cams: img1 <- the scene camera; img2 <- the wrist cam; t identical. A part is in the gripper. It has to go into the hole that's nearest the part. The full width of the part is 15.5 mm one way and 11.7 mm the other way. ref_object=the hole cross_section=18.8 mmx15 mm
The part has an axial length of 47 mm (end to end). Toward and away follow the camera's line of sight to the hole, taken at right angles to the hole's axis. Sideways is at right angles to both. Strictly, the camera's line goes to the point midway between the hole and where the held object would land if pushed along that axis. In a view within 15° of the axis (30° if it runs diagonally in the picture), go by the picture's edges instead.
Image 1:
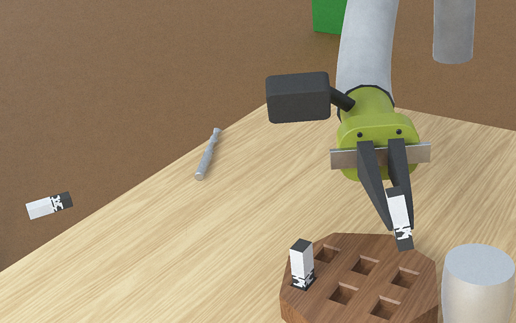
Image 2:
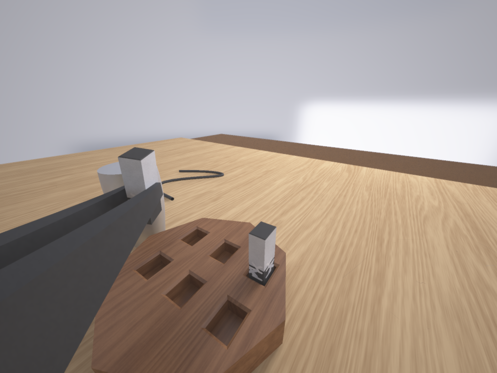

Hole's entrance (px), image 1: (404, 277)
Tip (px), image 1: (404, 245)
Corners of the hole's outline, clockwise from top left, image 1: (399, 268), (417, 273), (408, 287), (390, 281)
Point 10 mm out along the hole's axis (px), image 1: (404, 267)
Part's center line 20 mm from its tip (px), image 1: (400, 222)
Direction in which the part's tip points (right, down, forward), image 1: [0.25, 0.90, 0.36]
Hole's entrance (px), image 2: (153, 264)
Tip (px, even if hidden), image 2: (148, 216)
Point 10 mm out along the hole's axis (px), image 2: (150, 254)
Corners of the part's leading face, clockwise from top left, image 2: (145, 208), (161, 210), (151, 224), (134, 222)
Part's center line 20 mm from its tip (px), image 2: (144, 192)
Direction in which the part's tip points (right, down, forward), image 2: [-0.16, 0.84, 0.52]
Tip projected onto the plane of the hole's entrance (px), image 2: (159, 256)
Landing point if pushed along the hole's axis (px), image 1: (404, 283)

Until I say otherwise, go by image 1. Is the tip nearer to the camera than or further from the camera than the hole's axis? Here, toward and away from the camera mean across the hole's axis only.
Nearer

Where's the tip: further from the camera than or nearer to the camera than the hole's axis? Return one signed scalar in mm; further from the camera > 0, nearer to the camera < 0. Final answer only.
-7.4

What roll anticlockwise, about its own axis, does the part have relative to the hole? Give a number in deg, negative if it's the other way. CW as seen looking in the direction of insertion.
32

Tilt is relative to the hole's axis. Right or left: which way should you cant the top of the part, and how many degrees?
Right, 10 degrees

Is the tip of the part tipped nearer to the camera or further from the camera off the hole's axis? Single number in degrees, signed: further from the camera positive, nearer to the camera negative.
-5

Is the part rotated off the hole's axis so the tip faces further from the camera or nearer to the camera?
Nearer

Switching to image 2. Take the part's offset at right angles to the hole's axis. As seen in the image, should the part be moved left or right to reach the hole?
Left

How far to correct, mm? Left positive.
5.3 mm
